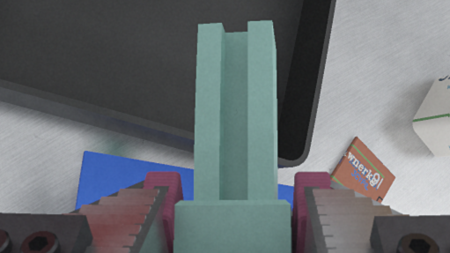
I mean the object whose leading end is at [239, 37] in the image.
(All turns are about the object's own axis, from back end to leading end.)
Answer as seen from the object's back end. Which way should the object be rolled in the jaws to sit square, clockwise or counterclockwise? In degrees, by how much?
4.6 degrees clockwise
